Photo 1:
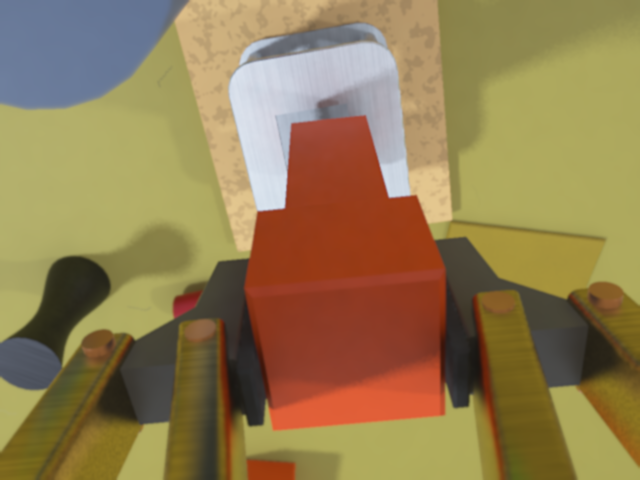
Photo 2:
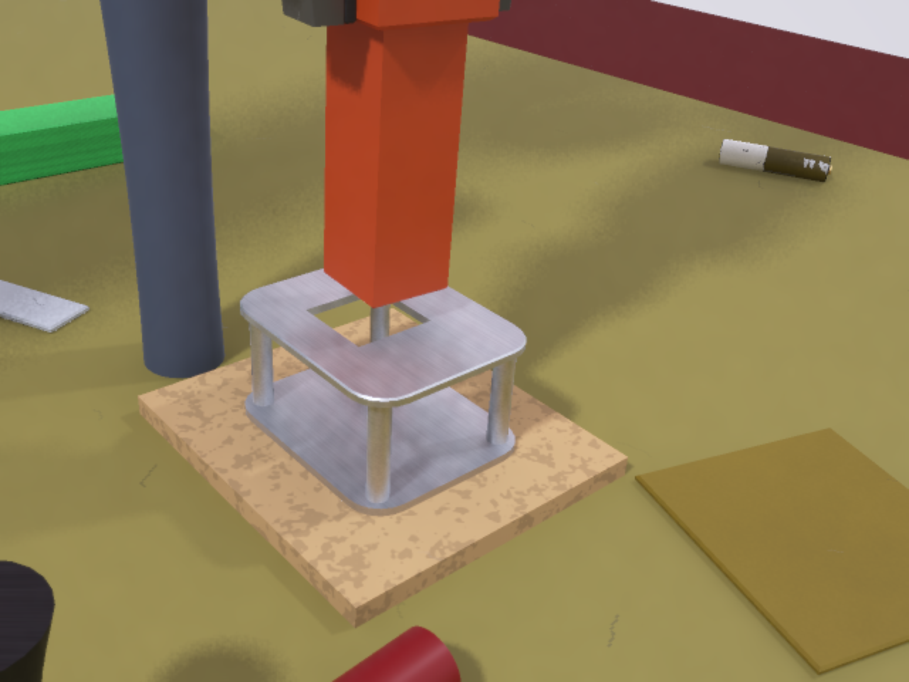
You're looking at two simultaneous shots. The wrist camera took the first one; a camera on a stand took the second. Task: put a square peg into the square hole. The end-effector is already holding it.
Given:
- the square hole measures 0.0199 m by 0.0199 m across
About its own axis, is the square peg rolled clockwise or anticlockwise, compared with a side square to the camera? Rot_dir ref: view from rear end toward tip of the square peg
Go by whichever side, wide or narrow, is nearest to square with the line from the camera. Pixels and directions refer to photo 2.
Anticlockwise
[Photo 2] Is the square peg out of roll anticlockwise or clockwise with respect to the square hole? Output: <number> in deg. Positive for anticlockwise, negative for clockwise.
-4
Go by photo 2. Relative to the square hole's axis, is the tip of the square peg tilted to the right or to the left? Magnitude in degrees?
Left, 1°
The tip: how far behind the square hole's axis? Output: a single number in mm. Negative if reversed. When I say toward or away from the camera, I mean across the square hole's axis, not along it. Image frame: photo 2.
2
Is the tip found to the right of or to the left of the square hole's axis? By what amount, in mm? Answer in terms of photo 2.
Right, 4 mm
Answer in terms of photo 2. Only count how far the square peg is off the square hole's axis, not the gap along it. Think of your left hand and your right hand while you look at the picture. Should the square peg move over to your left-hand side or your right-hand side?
It should move over to the left-hand side.
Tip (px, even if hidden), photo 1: [331, 153]
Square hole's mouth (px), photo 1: [316, 143]
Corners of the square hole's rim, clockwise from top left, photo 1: [275, 115], [346, 103], [356, 170], [288, 181]
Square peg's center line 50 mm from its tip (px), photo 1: [340, 245]
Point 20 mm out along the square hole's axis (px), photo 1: [316, 171]
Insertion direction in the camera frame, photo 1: [0.00, -0.49, 0.87]
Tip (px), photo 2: [385, 281]
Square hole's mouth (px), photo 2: [368, 315]
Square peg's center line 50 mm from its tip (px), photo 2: [395, 53]
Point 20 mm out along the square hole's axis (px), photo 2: [369, 233]
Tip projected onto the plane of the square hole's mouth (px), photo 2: [384, 311]
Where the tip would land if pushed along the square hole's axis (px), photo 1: [331, 143]
